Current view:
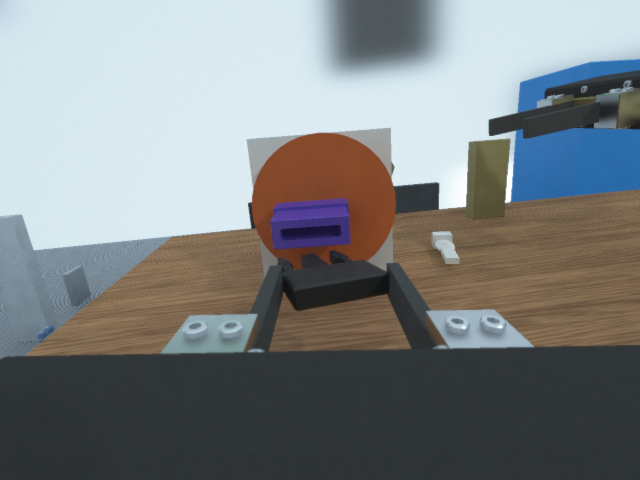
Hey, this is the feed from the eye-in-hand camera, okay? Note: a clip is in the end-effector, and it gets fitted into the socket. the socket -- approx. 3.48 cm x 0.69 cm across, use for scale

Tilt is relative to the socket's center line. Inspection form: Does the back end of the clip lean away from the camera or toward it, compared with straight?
The back end leans 8° toward the camera.

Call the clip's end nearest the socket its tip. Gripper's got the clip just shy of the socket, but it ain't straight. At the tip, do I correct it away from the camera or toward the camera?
Toward

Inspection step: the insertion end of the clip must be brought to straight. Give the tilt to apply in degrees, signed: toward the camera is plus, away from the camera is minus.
8°

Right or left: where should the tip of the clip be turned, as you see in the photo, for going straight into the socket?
right

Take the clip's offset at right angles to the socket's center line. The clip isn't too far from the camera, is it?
Yes, it is.

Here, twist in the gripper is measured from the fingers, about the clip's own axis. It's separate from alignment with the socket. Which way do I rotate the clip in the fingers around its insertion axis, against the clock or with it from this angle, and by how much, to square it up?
With the clock, 3°
